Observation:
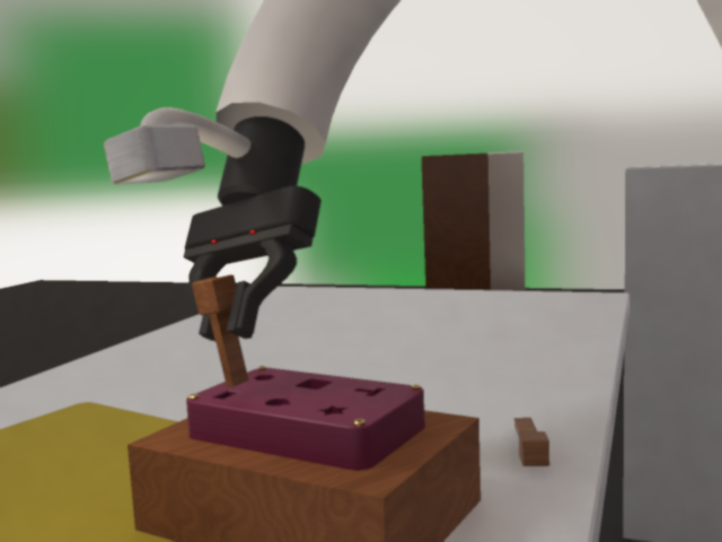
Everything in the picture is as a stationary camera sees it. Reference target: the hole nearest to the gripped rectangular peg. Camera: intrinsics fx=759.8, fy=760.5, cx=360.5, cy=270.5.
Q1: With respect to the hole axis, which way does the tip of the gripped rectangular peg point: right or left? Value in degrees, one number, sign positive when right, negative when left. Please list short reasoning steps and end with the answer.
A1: Tip at (237, 383)
50 mm back along its center line: (217, 299)
If it were straight, that would be at (231, 298)
The difference has a component of 14.1 px left
At about 1.79 px/mm, that's 14.1 / 1.79 = 7.9 mm
Its upper end leans asin(7.9 / 50) = 9° that way, so its tip points right
=> 9
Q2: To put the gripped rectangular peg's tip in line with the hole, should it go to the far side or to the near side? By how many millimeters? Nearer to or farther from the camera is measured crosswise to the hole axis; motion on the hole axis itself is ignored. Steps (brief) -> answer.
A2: Tip at (237, 383), hole at (225, 394)
Gap along the axis ≈ 6.3 mm
Pushed straight in, it lands at (238, 394)
Its miss has a component of 1.3 px to the near side
Scale that way ≈ 0.51 px/mm
Offset = 1.3 / 0.51 = 2.5 mm
=> Far side, 2.5 mm
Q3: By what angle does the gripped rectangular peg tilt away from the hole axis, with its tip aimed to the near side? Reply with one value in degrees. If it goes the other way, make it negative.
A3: 7
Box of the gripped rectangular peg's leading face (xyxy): [226, 380, 249, 387]
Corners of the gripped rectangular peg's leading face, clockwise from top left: (226, 387), (242, 381), (249, 380), (233, 386)
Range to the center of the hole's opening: 45.0 cm
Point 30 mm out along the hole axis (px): (222, 343)
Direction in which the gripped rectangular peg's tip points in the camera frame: [0.22, 0.97, 0.06]
